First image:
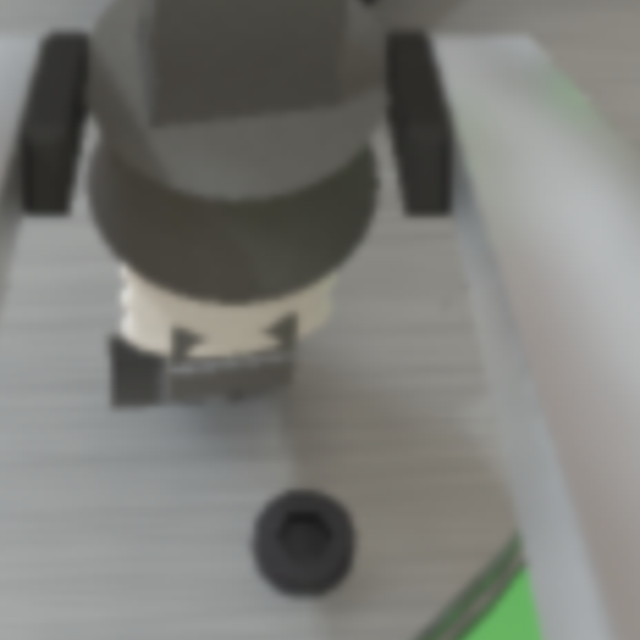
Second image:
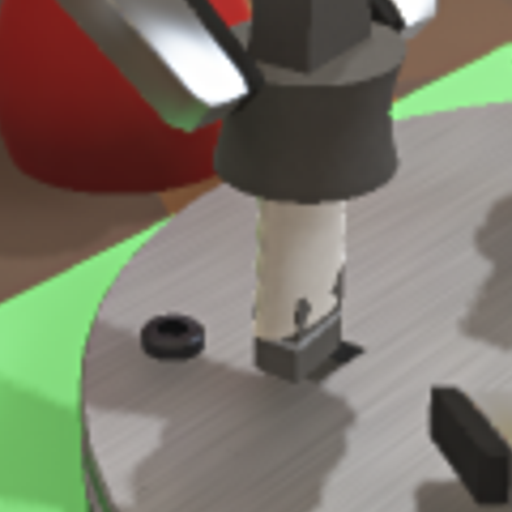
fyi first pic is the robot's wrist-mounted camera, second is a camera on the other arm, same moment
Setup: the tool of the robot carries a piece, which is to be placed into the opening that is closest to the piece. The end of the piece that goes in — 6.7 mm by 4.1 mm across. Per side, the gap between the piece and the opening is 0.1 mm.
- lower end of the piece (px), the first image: [226, 361]
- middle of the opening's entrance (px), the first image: [174, 367]
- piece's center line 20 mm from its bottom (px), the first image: [234, 159]
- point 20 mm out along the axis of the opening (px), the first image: [166, 182]
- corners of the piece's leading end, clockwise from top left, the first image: [161, 336], [280, 321], [292, 387], [170, 402]
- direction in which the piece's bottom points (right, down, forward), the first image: [-0.02, 0.66, 0.75]
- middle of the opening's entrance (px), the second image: [320, 356]
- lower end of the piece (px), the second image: [296, 358]
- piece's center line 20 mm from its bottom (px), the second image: [305, 138]
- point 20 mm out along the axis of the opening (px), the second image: [326, 135]
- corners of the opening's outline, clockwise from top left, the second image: [274, 364], [324, 332], [366, 349], [316, 382]
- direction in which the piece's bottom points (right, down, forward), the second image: [0.04, 0.88, 0.48]
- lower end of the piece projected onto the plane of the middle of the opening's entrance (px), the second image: [296, 369]
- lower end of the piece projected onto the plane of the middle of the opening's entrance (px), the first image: [226, 370]
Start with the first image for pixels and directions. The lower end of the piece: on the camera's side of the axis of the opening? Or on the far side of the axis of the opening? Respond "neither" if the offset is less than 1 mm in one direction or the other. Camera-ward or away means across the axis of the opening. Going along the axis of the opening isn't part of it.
neither
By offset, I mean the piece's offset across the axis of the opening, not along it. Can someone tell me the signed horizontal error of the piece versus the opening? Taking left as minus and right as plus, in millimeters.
+2.9 mm
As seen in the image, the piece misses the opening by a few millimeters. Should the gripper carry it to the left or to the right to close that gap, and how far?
To the left, 2.9 mm
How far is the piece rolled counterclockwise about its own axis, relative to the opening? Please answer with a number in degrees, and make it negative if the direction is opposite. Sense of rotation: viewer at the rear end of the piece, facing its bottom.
+6
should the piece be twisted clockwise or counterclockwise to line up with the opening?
clockwise
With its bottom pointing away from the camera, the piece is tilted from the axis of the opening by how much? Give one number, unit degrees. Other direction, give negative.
-2
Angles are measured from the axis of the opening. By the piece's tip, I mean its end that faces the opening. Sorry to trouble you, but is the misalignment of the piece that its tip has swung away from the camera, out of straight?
No
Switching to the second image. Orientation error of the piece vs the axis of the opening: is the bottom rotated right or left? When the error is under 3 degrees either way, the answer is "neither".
neither
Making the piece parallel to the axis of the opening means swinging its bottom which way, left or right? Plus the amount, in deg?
1 degree right
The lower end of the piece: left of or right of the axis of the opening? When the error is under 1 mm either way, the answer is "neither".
left
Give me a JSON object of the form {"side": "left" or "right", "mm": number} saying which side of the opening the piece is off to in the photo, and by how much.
{"side": "left", "mm": 2.0}
